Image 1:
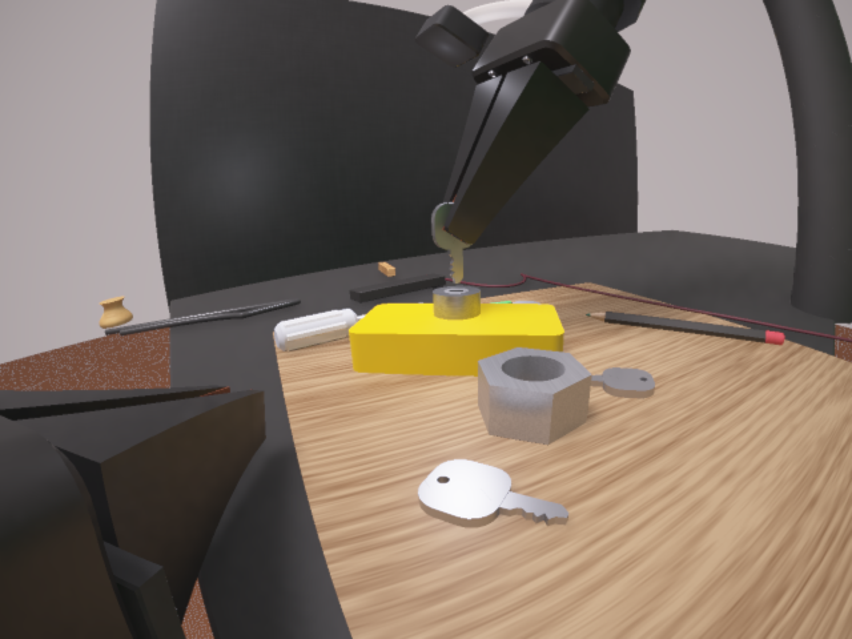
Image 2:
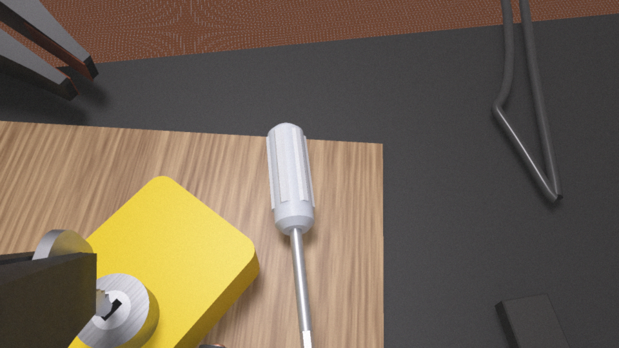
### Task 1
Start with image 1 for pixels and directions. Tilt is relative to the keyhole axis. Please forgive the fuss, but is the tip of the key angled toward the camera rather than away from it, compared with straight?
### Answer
No
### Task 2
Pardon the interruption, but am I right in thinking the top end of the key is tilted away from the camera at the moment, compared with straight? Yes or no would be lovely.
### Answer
No
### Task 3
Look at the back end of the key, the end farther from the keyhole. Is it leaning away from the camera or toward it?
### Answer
Toward it
